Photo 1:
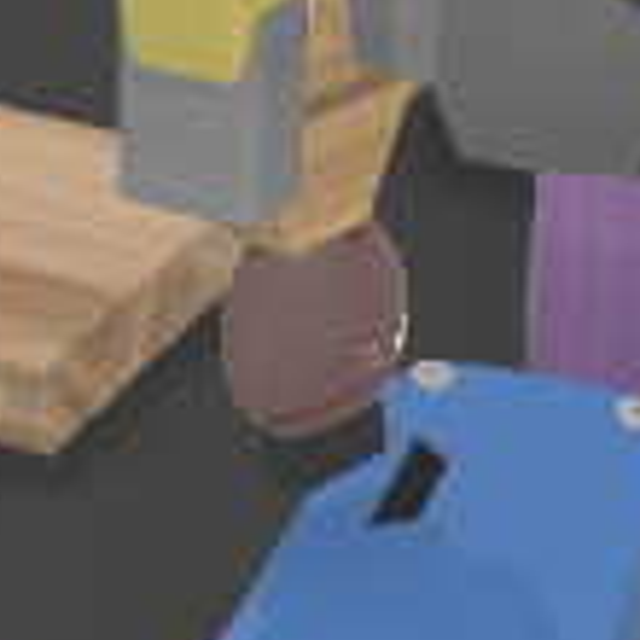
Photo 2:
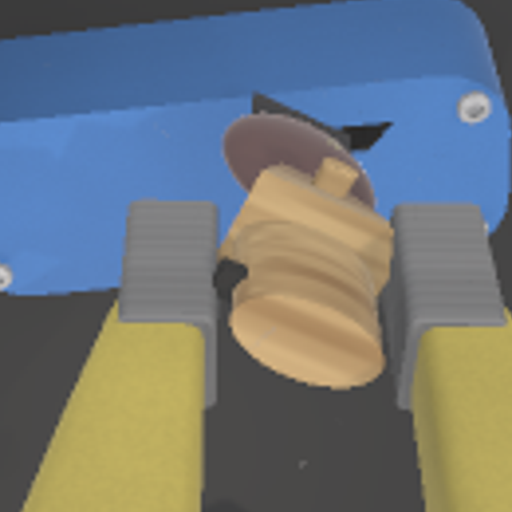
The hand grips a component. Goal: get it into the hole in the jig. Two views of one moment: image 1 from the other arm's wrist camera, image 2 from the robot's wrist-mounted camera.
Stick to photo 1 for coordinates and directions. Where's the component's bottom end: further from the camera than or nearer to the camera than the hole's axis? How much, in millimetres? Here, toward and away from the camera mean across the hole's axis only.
3 mm nearer
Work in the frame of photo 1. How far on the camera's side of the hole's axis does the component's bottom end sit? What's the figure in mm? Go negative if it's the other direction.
3
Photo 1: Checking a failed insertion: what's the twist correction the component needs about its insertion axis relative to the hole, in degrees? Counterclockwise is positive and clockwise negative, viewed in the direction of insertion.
33.0°
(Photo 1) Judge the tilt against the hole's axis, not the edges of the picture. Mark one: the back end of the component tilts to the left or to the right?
left
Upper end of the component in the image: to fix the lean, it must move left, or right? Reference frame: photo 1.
right
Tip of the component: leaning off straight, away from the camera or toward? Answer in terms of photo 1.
Toward
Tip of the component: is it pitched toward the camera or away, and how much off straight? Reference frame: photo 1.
Toward, 2.9°
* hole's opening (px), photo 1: [412, 485]
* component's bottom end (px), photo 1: [339, 467]
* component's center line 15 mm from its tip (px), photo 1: [317, 333]
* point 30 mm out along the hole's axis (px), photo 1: [428, 218]
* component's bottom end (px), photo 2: [297, 120]
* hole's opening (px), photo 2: [329, 141]
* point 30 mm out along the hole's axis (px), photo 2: [343, 278]
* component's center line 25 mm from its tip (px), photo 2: [301, 203]
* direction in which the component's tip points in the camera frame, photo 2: [0.02, -0.54, 0.84]
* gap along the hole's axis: 3 mm
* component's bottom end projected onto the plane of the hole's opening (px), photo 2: [296, 107]
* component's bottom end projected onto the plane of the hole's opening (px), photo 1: [338, 494]
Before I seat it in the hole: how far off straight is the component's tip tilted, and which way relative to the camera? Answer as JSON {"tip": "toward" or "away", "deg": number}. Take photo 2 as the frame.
{"tip": "away", "deg": 10.8}
